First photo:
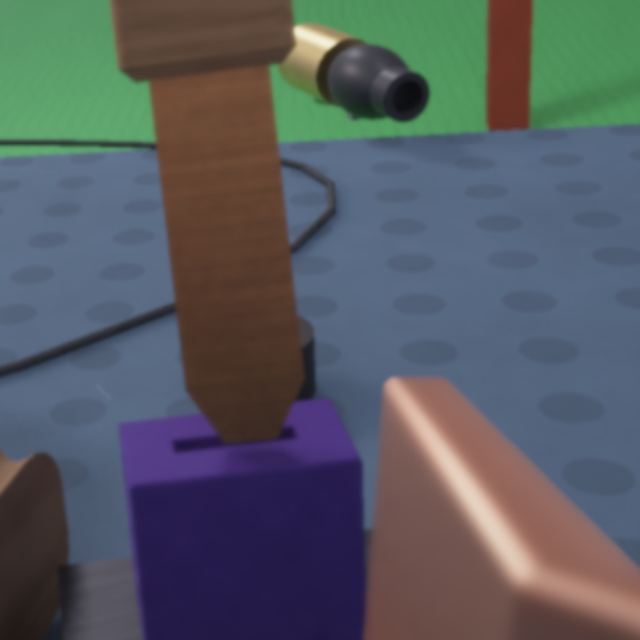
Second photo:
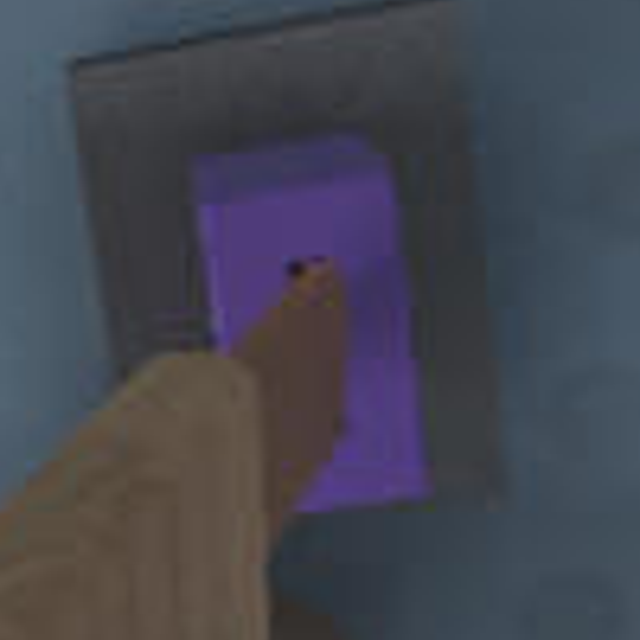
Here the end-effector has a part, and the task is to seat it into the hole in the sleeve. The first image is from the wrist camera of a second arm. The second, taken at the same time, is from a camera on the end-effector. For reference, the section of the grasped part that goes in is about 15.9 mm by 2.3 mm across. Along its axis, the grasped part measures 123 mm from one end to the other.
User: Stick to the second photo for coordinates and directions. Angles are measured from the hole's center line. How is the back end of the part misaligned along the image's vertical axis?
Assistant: Tilted down

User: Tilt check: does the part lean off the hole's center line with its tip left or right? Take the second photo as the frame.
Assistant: right

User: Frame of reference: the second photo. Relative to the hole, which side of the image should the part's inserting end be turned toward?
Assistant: Left

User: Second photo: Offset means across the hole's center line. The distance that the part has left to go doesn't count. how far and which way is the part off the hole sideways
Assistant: 2.0 mm right

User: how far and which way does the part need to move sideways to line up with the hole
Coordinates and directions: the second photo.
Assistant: 2.0 mm left

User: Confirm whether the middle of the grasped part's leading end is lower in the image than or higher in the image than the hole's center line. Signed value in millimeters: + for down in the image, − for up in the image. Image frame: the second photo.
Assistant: -2.3

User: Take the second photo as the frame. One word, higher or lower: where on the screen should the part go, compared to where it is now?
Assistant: lower

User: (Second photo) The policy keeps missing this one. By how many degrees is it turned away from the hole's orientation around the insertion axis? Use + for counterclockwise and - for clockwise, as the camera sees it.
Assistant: -6°
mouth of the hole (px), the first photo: (234, 439)
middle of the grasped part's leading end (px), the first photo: (250, 440)
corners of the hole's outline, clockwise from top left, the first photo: (171, 440), (293, 425), (299, 438), (174, 453)
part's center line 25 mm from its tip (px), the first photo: (229, 258)
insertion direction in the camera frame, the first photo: [0.11, 0.92, 0.37]
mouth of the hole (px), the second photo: (317, 350)
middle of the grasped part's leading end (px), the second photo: (342, 328)
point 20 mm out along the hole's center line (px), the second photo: (339, 402)
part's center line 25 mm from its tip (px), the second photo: (284, 406)
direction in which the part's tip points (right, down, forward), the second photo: [0.40, -0.33, 0.86]
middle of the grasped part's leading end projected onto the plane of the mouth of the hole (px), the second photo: (341, 326)
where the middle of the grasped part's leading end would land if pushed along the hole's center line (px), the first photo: (251, 446)

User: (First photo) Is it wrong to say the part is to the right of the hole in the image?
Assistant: No

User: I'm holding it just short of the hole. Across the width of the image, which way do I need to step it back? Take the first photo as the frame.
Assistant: To the left.
